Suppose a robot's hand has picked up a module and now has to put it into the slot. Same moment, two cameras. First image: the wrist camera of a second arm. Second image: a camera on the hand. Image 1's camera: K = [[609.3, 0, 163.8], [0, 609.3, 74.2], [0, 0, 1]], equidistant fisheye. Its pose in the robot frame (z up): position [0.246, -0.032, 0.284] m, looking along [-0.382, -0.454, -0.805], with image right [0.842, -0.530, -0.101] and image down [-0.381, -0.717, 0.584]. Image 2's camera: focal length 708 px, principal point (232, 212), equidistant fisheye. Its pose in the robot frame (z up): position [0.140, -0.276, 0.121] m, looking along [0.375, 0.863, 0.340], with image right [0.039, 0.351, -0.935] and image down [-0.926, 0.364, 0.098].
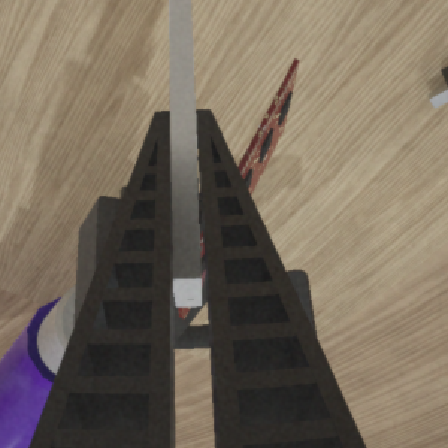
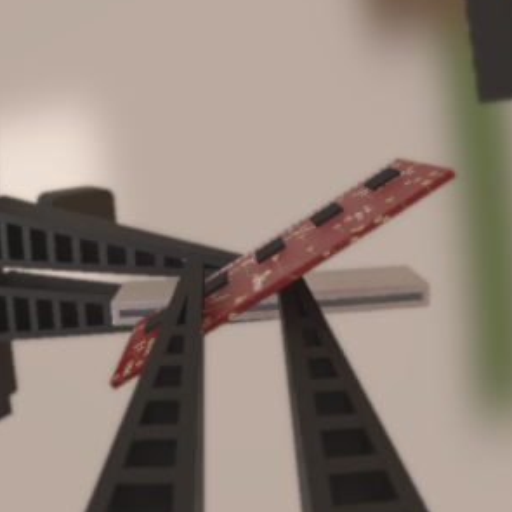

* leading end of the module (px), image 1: (244, 160)
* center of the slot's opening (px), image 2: (272, 306)
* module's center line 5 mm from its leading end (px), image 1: (243, 169)
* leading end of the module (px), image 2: (267, 244)
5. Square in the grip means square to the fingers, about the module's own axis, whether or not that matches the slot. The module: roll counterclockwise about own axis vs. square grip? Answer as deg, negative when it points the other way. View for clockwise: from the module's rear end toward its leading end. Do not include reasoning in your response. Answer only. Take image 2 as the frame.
29
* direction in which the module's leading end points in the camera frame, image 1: [-0.05, -0.57, -0.82]
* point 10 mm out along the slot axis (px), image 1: (186, 177)
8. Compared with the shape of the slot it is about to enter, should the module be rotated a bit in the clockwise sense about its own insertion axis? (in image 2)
Yes
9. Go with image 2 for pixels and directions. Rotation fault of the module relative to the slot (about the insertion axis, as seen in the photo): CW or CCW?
CCW
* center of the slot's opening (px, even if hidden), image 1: (185, 160)
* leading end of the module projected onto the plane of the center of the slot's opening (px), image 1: (244, 159)
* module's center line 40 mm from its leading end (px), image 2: (281, 281)
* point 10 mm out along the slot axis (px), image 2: (275, 317)
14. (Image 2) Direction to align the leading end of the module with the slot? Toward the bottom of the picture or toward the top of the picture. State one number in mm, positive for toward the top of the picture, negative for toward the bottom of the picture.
-15
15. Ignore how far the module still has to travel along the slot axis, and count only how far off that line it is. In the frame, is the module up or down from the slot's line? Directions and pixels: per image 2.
It's up from the line in the frame.
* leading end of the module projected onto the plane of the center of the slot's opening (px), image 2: (267, 243)
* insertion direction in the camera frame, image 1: [-0.05, -0.58, -0.82]
